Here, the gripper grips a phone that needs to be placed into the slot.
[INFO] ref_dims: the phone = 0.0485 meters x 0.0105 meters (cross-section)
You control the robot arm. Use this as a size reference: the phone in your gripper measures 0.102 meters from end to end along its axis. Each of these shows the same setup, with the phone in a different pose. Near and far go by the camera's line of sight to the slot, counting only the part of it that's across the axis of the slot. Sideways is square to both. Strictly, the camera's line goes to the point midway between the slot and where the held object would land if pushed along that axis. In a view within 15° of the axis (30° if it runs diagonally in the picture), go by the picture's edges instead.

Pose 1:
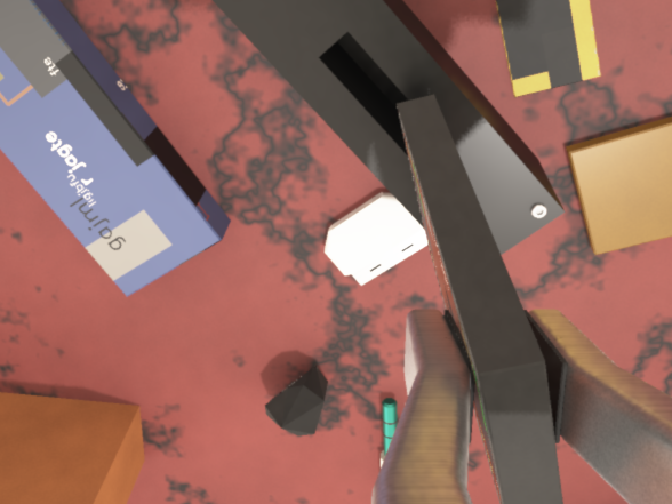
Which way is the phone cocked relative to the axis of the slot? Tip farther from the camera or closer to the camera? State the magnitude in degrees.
8.8 degrees closer
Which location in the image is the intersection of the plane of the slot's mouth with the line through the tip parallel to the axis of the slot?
(428, 163)
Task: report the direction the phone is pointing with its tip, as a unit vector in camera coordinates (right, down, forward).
[0.00, -0.52, 0.85]

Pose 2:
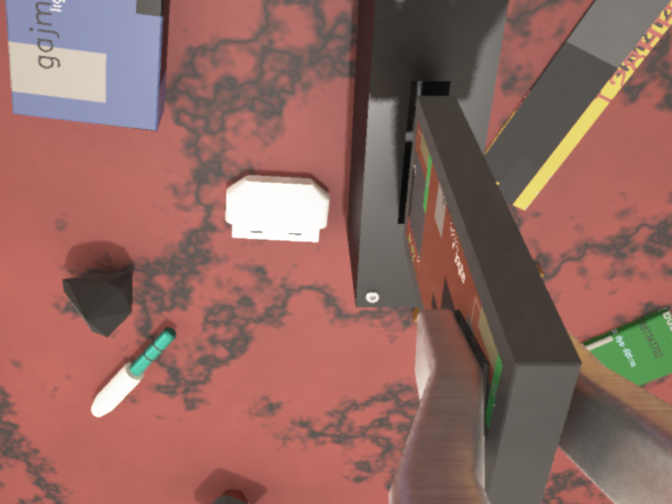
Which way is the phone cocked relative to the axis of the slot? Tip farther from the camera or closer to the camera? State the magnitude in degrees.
0.0 degrees
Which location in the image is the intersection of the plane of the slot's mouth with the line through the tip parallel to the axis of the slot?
(422, 156)
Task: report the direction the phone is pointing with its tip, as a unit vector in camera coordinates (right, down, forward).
[0.00, -0.52, 0.85]

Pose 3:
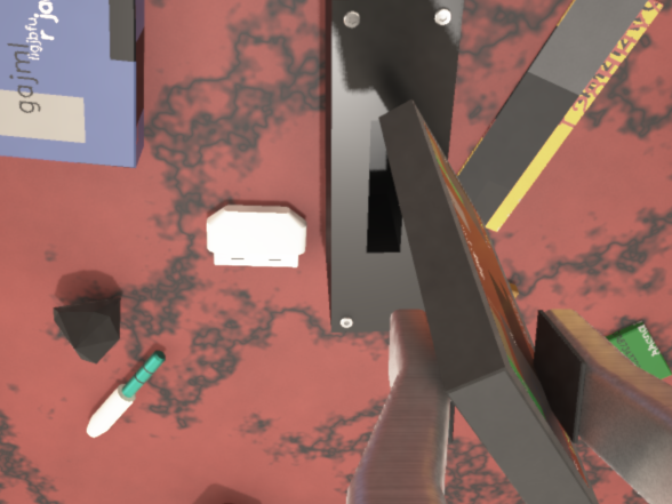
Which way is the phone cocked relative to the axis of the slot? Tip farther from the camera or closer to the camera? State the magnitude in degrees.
0.0 degrees
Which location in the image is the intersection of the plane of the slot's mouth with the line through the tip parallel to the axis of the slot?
(426, 152)
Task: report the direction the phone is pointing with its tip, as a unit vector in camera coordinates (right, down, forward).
[0.00, -0.52, 0.85]

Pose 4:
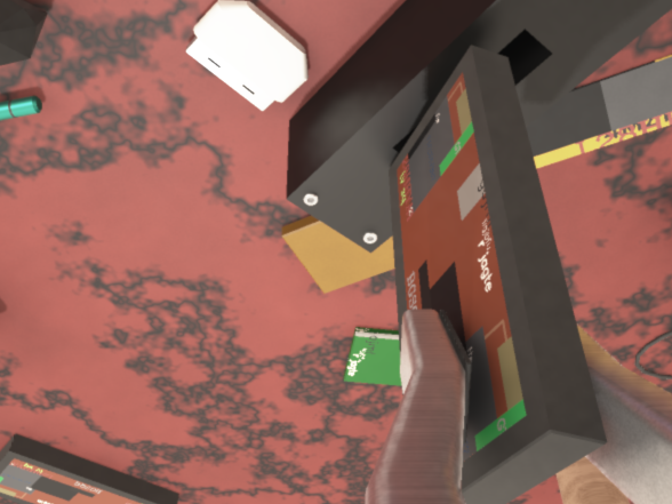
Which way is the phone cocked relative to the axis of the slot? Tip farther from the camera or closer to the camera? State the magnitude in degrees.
7.3 degrees closer
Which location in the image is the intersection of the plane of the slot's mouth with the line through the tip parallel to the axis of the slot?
(440, 108)
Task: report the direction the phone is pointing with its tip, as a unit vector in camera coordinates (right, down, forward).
[0.05, -0.73, 0.68]

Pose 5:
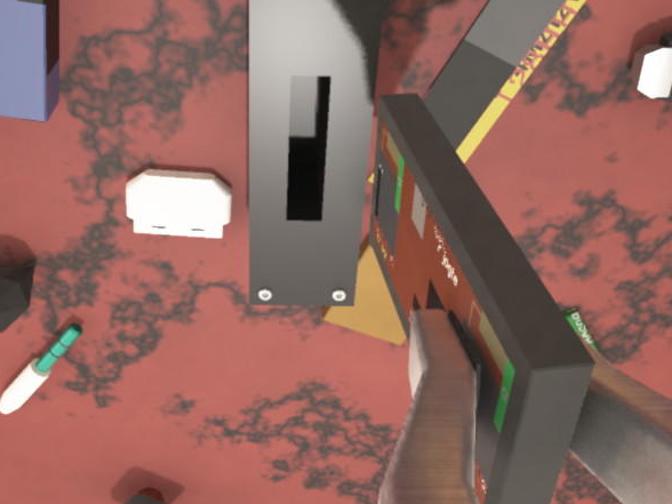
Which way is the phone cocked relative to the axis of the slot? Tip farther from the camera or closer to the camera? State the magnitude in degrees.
2.0 degrees closer
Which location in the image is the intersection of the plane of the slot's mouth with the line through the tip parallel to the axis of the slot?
(387, 156)
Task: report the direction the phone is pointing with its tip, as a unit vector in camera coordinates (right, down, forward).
[-0.13, -0.53, 0.84]

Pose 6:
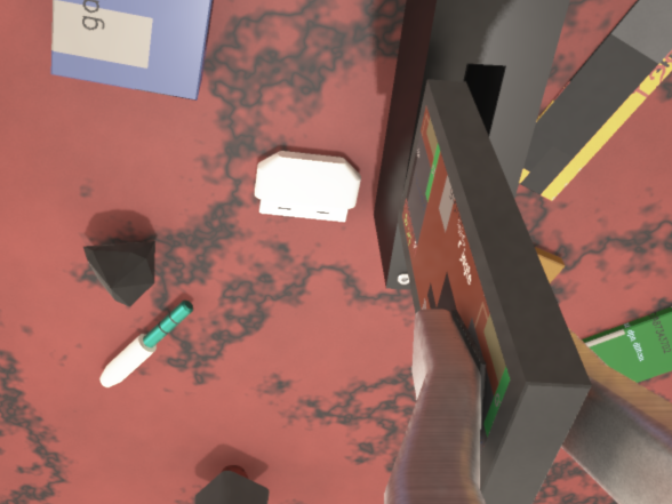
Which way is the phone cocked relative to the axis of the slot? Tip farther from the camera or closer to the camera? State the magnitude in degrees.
3.0 degrees closer
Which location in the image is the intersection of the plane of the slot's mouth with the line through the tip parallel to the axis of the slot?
(423, 136)
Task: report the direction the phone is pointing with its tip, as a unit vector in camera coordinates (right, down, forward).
[0.00, -0.59, 0.81]

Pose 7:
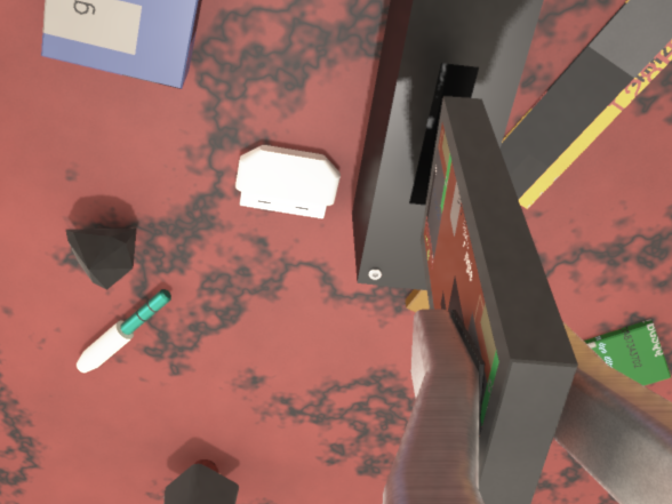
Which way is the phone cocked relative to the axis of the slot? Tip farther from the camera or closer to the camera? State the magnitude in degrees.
1.1 degrees farther
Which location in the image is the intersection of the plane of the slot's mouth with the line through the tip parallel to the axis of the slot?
(440, 146)
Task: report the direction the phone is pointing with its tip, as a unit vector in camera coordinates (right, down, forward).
[0.08, -0.52, 0.85]

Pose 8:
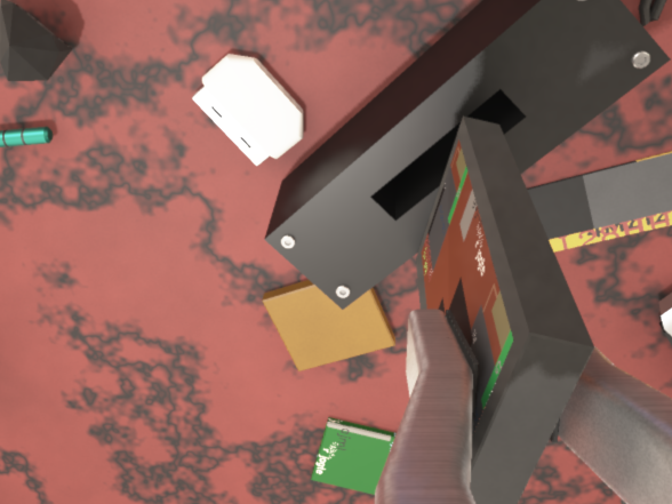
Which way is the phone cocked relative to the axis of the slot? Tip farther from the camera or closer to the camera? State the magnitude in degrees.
0.1 degrees farther
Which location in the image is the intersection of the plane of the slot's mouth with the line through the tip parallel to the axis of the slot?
(455, 193)
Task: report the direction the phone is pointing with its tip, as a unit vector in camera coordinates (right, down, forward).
[0.11, -0.43, 0.90]
